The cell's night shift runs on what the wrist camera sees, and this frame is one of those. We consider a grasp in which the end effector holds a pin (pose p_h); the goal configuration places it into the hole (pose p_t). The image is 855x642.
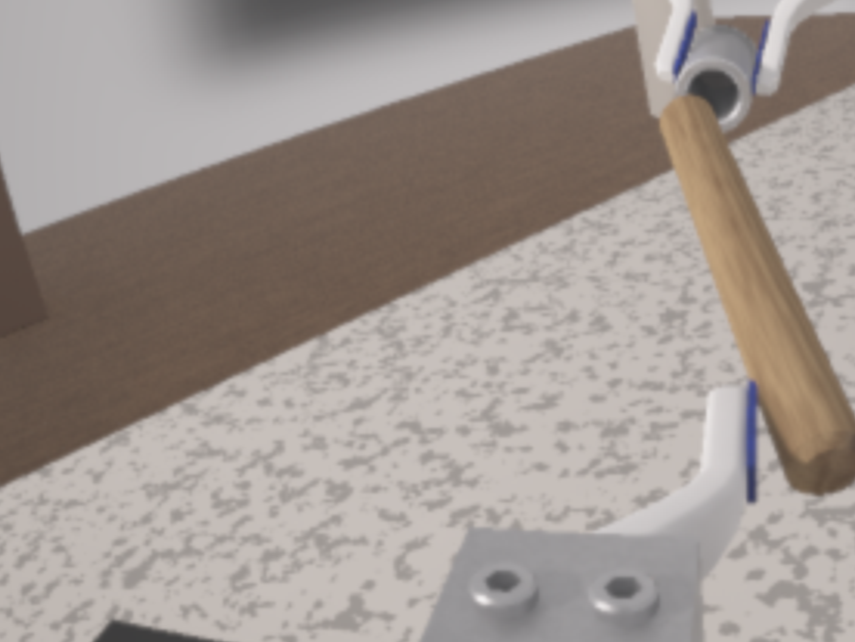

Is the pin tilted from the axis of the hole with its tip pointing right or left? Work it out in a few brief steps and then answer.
Tip at [685, 117]
50 mm back along its center line: [755, 289]
If it were straight, that would be at [655, 207]
The difference has a component of 97.7 px right
At about 8.25 px/mm, that's 97.7 / 8.25 = 11.8 mm
Its back end leans asin(11.8 / 50) = 14° that way, so its tip points left
Answer: Left

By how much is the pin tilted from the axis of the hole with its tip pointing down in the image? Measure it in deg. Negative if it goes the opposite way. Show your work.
Tip at [685, 117]
50 mm back along its center line: [755, 289]
If it were straight, that would be at [655, 207]
The difference has a component of 89.5 px down in the image
At about 7.78 px/mm, that's 89.5 / 7.78 = 11.5 mm
Its back end leans asin(11.5 / 50) = 13° that way, so its tip points up in the image
Answer: -13

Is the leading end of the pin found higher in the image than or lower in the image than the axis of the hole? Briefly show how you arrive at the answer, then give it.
Tip at [685, 117], hole at [712, 96]
Gap along the axis ≈ 29.7 mm
Pushed straight in, it lands at [696, 84]
Its miss has a component of 11.8 px up in the image
Scale that way ≈ 5.08 px/mm
Offset = 11.8 / 5.08 = 2.3 mm
Answer: Higher
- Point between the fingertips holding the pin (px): [808, 398]
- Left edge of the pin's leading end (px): [665, 119]
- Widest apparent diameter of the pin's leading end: 40 px
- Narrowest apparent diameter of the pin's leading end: 36 px
